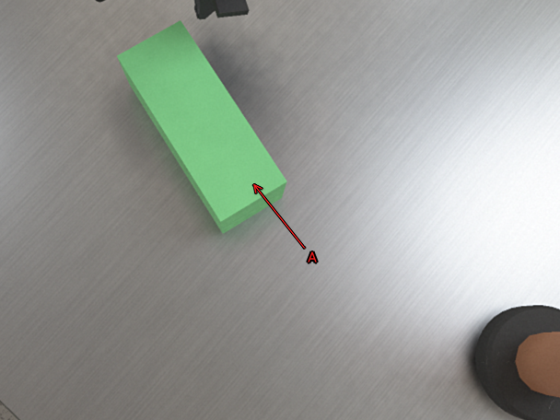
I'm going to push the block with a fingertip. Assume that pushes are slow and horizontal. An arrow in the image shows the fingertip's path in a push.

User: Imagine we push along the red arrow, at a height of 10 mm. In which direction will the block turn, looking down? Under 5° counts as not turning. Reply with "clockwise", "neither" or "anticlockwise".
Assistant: neither
